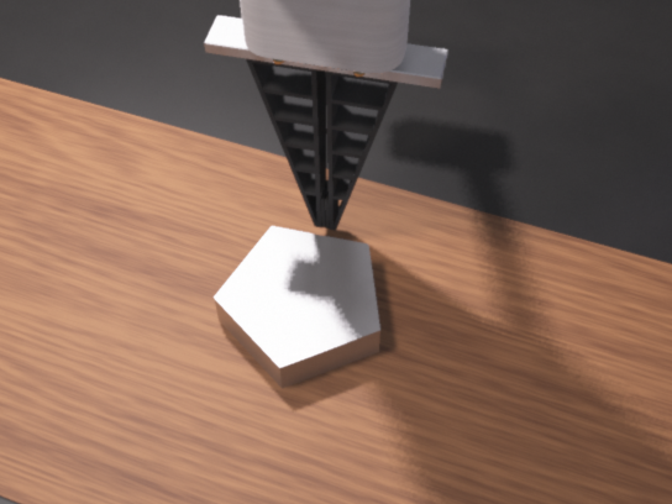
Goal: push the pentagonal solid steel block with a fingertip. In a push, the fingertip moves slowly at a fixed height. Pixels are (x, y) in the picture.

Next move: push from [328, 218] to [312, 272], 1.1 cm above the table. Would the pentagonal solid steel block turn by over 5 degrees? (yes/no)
no
